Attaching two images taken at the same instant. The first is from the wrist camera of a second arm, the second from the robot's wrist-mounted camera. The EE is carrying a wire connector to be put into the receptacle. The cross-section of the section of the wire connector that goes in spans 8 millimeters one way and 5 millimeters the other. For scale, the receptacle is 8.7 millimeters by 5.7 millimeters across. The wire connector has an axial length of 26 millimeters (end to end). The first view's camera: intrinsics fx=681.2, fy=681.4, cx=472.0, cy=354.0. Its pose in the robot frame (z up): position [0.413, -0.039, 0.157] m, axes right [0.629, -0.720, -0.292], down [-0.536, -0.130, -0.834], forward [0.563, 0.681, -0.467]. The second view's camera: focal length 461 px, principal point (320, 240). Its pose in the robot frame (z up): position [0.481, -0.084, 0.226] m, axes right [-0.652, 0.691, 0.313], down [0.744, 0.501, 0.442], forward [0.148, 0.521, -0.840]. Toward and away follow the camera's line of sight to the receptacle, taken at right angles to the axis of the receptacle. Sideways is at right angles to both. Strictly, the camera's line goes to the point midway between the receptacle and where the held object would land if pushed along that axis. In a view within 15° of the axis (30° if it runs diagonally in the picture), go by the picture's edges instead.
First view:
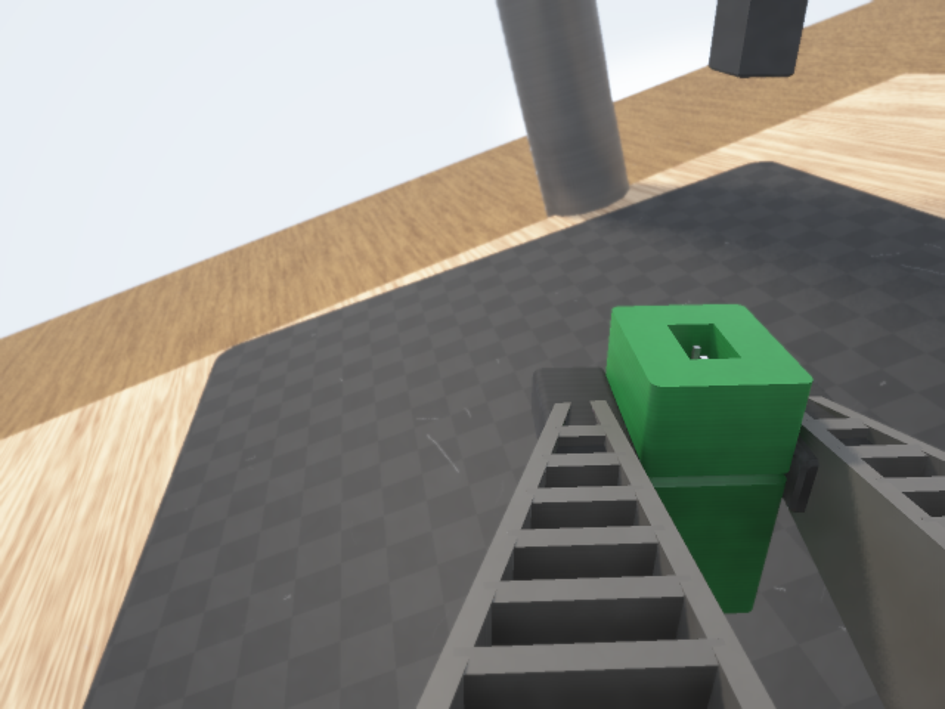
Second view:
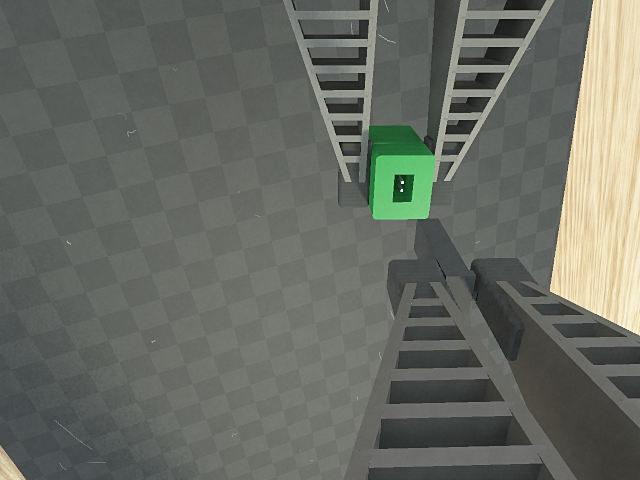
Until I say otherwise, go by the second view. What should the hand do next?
It's lined up and straight, so slide it straight in.
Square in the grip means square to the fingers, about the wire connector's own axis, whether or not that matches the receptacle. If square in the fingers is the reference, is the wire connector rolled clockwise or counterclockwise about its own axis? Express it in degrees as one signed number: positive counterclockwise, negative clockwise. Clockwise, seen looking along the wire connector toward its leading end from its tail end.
0
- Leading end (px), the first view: (747, 73)
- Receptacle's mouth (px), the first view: (702, 340)
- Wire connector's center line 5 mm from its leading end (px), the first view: (757, 14)
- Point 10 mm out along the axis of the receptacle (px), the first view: (716, 257)
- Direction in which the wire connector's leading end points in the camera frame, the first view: [0.01, 0.88, 0.47]
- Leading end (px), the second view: (425, 233)
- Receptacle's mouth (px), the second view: (403, 188)
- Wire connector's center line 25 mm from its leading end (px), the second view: (455, 294)
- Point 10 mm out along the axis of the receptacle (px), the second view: (410, 202)
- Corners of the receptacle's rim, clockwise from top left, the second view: (394, 174), (414, 174), (411, 202), (392, 202)
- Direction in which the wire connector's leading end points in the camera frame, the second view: [-0.03, -0.47, 0.88]
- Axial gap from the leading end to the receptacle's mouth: 28.3 mm
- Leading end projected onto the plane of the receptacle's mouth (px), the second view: (403, 188)
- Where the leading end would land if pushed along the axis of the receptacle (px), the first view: (702, 340)
